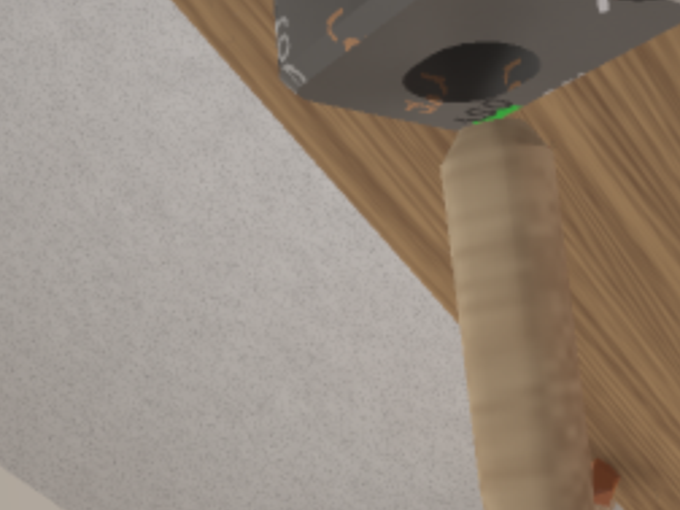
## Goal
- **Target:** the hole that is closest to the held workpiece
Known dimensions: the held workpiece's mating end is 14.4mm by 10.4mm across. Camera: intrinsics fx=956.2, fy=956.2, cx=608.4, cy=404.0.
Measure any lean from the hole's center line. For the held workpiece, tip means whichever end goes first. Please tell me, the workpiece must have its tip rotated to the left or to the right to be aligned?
To the right.
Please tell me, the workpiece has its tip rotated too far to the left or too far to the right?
Too far to the left.
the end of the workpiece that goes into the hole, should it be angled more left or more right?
right
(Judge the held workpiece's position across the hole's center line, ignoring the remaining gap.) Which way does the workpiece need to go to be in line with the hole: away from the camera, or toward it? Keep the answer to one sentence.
It needs to go toward the camera.
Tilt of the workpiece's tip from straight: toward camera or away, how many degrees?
Toward, 3°
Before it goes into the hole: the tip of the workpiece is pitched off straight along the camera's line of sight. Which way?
Toward the lens
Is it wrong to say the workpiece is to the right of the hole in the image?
No
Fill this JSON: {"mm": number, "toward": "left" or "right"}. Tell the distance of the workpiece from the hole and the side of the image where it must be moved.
{"mm": 2.0, "toward": "left"}
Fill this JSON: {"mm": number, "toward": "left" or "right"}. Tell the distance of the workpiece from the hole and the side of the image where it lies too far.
{"mm": 2.0, "toward": "right"}
